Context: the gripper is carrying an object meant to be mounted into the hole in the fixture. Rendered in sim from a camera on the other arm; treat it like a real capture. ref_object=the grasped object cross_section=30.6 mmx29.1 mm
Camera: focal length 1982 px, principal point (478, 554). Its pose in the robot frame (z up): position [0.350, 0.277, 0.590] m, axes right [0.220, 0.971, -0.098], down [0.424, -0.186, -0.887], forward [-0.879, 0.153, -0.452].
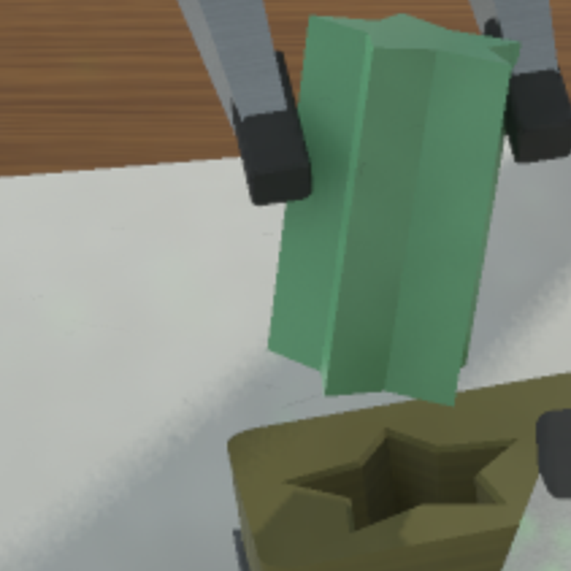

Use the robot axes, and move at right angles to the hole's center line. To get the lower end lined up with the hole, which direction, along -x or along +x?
+x

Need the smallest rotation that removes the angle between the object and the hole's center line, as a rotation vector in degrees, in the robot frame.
[15, -1, 0]

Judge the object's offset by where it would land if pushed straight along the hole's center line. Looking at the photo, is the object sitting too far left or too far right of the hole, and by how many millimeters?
Too far left, 3 mm

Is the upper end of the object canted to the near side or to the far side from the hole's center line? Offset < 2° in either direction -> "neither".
neither

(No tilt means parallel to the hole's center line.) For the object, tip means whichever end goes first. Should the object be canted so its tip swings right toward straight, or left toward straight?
Right

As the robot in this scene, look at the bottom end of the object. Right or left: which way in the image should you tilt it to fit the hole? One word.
right

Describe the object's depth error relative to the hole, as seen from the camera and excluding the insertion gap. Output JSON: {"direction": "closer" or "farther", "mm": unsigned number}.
{"direction": "farther", "mm": 11}

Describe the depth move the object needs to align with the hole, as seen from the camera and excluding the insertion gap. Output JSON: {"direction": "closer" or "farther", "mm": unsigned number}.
{"direction": "closer", "mm": 11}

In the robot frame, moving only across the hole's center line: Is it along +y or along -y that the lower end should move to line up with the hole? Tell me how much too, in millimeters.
2 mm +y

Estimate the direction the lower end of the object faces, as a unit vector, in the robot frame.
[-0.01, -0.26, -0.96]
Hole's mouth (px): (408, 475)
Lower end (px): (373, 369)
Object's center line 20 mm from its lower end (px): (393, 239)
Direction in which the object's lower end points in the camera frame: [-0.16, 0.90, 0.41]
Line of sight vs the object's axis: 71°
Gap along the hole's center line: 13 mm
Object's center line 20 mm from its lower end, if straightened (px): (356, 240)
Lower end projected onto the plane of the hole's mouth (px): (384, 448)
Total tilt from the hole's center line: 15°
